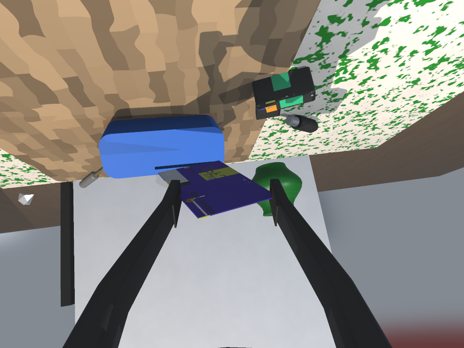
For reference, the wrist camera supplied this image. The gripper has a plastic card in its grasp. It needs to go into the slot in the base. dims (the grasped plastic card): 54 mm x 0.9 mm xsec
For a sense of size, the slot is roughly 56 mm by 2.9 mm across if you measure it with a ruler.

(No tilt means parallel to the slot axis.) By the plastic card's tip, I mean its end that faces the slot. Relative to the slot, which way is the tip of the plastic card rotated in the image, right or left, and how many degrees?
Left, 16 degrees
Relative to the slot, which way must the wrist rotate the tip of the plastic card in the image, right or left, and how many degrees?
Right, 16 degrees
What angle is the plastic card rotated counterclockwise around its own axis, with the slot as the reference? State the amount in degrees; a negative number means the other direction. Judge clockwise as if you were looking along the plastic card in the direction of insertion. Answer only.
0
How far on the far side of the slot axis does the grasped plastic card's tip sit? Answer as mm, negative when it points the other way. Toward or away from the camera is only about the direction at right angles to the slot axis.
-14.1
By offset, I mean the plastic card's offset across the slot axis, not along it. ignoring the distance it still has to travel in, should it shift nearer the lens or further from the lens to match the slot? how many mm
further from the lens, 14.1 mm
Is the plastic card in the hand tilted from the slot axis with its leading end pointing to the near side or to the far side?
far side
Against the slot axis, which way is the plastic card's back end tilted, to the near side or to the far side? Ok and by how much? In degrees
near side, 3 degrees
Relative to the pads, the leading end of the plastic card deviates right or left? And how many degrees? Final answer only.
left, 27 degrees
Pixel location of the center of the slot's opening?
(184,165)
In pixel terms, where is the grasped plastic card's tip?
(189,166)
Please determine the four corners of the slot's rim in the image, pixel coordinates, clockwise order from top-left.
(154,166), (213,161), (213,164), (154,169)
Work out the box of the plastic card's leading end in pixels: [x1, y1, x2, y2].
[159, 160, 217, 173]
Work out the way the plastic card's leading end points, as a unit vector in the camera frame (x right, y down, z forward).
[-0.47, -0.30, 0.83]
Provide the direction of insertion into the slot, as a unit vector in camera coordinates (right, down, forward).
[-0.22, -0.42, 0.88]
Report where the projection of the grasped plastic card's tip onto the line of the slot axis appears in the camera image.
(188,182)
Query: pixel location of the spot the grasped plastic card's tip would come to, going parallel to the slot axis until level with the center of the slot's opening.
(186,151)
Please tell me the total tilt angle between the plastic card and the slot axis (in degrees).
16 degrees
